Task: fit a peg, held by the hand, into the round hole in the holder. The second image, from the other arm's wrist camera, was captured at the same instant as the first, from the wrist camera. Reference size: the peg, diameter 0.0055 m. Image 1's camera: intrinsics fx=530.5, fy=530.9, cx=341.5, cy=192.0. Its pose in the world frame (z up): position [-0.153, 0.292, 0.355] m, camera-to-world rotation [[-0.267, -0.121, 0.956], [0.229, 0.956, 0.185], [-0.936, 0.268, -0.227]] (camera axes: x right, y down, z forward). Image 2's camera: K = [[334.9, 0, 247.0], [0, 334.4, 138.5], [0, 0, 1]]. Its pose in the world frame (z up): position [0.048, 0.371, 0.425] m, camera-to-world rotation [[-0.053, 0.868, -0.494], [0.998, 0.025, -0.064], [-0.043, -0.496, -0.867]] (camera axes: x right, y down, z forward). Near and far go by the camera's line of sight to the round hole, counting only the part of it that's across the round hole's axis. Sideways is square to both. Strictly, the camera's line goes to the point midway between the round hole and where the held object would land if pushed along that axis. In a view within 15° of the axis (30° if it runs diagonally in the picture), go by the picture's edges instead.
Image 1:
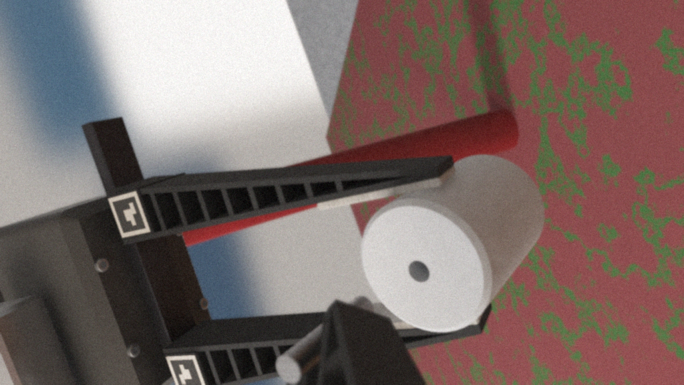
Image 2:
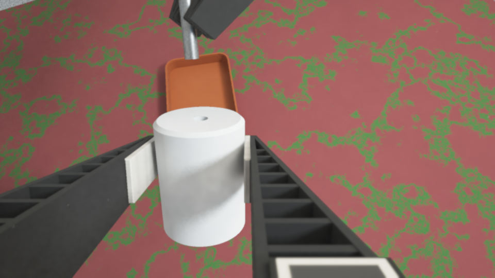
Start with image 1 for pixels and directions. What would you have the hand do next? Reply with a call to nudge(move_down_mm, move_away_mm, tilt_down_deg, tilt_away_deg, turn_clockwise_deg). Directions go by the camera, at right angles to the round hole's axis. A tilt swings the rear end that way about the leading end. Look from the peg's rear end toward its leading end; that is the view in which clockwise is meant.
nudge(2.4, -0.1, 0, 5, 0)
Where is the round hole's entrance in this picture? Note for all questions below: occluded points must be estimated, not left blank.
(418, 271)
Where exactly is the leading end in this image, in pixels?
(363, 307)
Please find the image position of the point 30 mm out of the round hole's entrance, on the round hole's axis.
(357, 326)
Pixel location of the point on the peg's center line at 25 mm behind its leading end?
(299, 360)
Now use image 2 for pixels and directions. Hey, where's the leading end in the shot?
(192, 58)
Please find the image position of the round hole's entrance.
(200, 118)
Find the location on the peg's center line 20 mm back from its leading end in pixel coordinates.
(186, 3)
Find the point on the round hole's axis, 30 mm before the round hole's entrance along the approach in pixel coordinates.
(196, 44)
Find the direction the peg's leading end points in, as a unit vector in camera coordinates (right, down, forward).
[0.05, 0.95, 0.30]
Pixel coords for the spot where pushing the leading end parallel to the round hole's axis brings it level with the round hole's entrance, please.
(195, 119)
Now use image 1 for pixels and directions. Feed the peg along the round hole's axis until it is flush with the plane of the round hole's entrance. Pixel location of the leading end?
(412, 264)
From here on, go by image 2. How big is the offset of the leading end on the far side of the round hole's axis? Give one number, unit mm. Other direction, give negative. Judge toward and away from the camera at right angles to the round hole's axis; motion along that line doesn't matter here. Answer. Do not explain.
-1.0
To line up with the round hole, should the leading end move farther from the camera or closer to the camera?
Farther
